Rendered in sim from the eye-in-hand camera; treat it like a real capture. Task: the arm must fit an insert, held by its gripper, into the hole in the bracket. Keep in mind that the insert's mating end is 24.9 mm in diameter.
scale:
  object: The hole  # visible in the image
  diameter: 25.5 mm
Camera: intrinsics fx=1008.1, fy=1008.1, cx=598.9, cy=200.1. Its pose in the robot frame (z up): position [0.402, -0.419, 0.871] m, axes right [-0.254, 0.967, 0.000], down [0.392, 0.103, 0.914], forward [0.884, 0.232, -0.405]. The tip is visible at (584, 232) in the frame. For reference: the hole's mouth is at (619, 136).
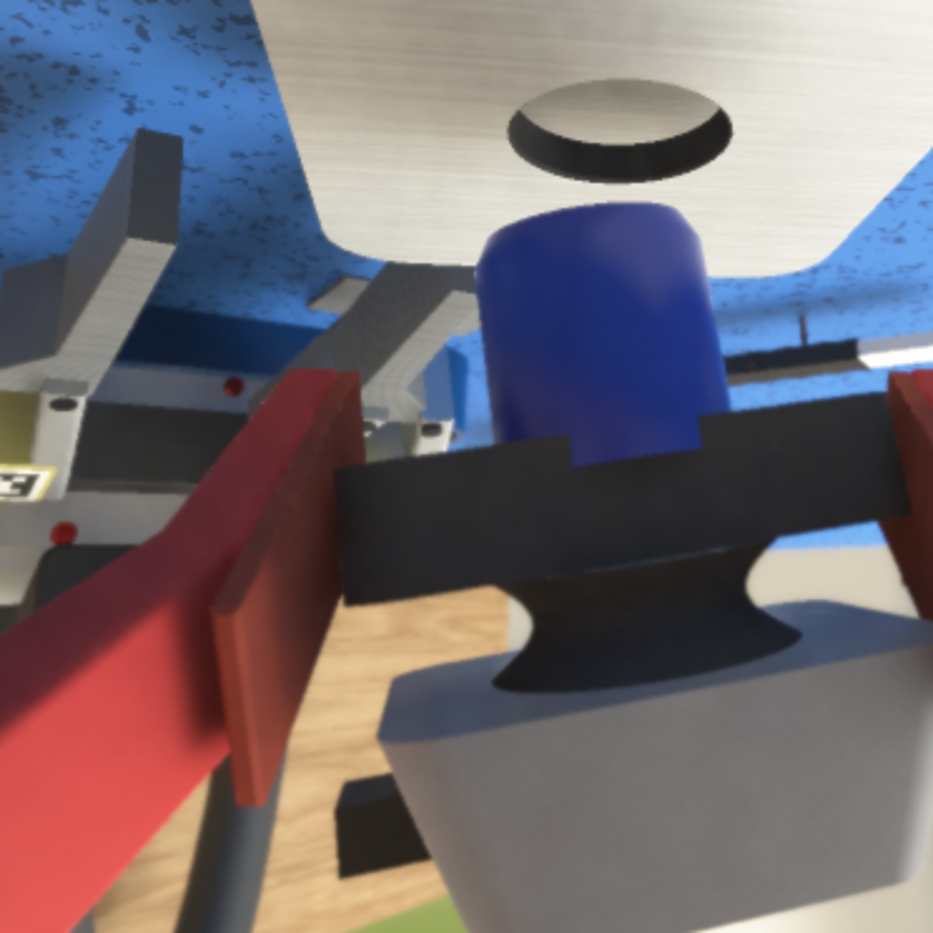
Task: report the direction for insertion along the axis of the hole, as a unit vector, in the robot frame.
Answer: [0.00, 0.00, -1.00]
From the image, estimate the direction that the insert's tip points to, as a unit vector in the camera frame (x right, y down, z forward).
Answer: [-0.15, -0.95, 0.28]
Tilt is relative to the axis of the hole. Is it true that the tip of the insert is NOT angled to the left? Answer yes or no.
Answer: no
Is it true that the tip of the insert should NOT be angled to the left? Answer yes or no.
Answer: yes
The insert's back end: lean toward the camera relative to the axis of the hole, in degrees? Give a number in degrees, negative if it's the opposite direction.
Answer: -8
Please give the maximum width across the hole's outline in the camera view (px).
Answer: 215
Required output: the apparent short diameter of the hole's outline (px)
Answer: 100
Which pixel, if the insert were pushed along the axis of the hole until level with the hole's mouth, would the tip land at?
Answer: (585, 122)
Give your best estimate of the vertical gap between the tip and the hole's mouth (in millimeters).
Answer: 13.6
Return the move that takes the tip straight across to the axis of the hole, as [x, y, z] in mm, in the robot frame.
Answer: [2.3, 4.8, 0.0]
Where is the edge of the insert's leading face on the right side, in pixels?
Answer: (682, 218)
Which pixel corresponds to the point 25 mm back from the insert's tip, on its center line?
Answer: (618, 465)
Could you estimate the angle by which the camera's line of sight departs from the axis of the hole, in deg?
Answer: 62
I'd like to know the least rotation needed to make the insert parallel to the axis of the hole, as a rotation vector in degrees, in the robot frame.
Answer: [10, -5, 0]
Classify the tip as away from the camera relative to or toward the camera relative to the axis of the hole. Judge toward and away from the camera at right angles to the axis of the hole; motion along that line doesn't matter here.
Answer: Toward
